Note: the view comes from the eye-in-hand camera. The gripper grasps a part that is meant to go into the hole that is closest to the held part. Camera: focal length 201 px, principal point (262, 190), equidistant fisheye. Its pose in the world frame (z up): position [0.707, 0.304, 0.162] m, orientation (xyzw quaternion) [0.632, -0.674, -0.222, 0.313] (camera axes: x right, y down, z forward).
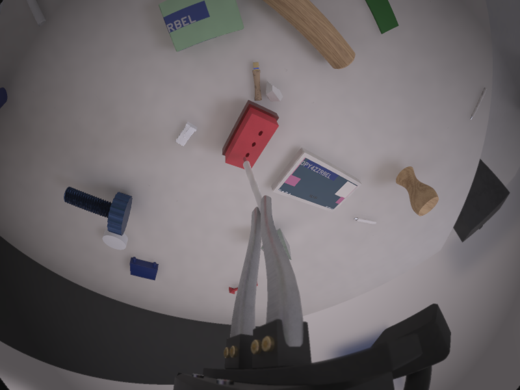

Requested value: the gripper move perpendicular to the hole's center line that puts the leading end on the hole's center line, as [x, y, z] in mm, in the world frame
[1.0, -2.9, 0.0]
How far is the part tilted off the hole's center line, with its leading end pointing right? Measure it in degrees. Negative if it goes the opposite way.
-9
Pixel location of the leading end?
(244, 158)
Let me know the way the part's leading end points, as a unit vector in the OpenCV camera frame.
[-0.31, -0.77, 0.56]
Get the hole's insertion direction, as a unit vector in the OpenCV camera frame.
[-0.14, -0.69, 0.71]
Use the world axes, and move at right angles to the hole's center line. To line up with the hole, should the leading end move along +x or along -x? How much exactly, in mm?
+x, 1.0 mm
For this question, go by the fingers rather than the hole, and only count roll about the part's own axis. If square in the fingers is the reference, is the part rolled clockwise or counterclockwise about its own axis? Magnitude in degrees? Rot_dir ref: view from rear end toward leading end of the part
Hard to tell from this view: probably between 11° counterclockwise and 69° counterclockwise. A closer look or another angle would help.
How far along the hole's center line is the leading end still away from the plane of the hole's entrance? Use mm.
2.9 mm
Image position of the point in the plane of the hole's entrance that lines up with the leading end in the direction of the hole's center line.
(243, 156)
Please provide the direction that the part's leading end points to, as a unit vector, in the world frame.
[0.16, 0.17, -0.97]
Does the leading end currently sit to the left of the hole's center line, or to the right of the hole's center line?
left
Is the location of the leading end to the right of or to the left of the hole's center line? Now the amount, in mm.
left, 3.0 mm
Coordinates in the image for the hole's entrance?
(247, 155)
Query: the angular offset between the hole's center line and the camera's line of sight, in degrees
34°
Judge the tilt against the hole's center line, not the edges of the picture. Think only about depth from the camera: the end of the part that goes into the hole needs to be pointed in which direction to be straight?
Away from the camera
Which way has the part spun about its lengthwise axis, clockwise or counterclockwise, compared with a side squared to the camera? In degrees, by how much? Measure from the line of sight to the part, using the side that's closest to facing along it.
Can't tell exactly from this view: probably between 65° clockwise and 6° clockwise. I'd look again from closer, or from another side.
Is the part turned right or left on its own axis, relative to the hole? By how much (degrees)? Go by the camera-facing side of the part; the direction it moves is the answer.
Unclear from this view: probably between 57° left and 2° right. I'd look again from closer, or from another side.
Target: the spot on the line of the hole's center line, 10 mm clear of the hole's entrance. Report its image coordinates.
(248, 162)
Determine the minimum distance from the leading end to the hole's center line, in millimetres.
3.1 mm
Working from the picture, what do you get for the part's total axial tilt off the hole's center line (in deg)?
14°
